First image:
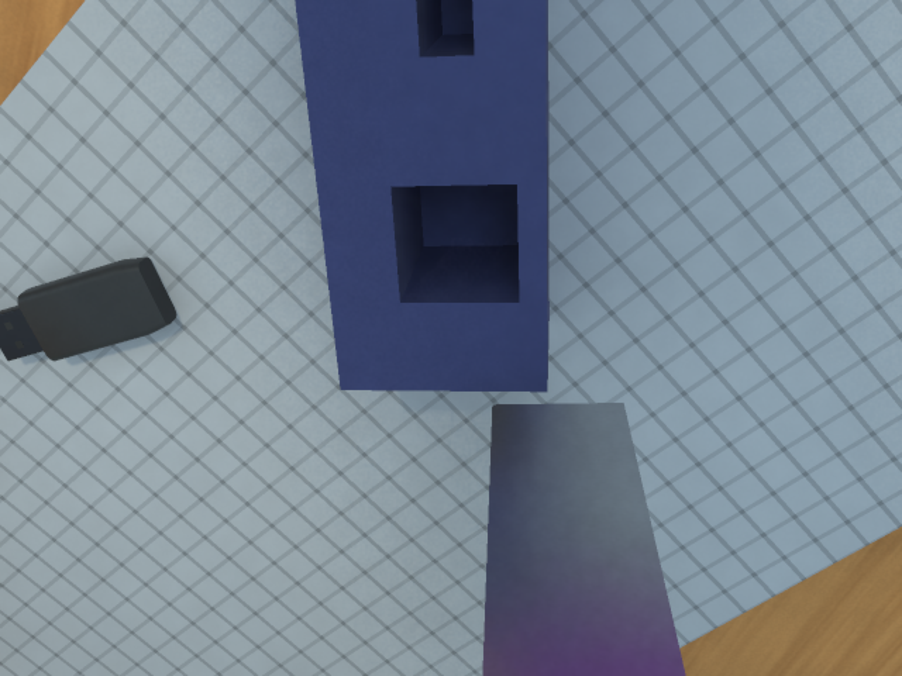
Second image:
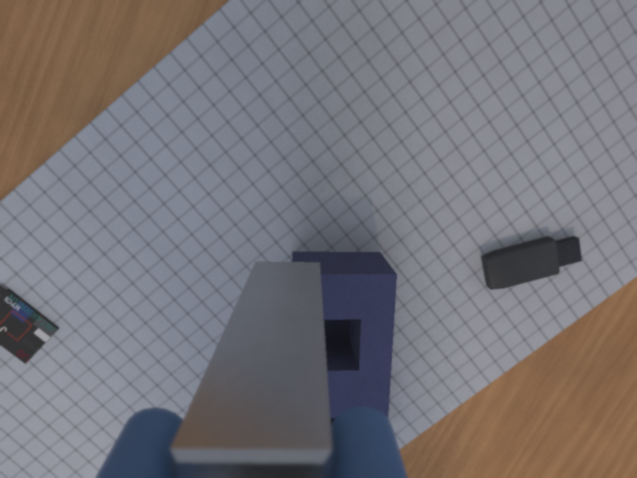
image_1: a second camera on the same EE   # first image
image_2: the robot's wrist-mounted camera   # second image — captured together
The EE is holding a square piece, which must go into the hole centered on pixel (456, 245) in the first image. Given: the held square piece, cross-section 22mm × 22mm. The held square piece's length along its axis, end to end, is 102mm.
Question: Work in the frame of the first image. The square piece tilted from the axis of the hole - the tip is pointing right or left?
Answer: left
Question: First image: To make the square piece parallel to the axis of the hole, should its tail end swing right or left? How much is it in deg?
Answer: 2.9° left
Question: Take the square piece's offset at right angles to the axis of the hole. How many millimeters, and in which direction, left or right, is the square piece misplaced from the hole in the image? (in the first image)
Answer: 22.6 mm, right
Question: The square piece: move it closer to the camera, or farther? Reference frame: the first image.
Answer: Closer
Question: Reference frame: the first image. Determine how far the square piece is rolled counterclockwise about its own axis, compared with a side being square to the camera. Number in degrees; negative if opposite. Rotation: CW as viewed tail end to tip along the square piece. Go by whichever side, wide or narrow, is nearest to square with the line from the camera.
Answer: -4.1
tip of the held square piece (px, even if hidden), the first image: (557, 454)
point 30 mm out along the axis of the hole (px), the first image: (436, 310)
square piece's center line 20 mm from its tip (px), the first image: (563, 526)
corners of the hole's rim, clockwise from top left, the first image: (390, 186), (517, 184), (519, 302), (400, 303)
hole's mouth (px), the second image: (332, 345)
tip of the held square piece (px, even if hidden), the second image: (287, 291)
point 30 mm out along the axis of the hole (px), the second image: (340, 383)
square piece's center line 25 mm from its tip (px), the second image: (283, 317)
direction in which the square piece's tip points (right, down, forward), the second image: [-0.01, -0.21, 0.98]
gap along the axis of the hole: 21.8 mm
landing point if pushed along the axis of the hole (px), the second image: (287, 273)
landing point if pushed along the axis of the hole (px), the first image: (557, 394)
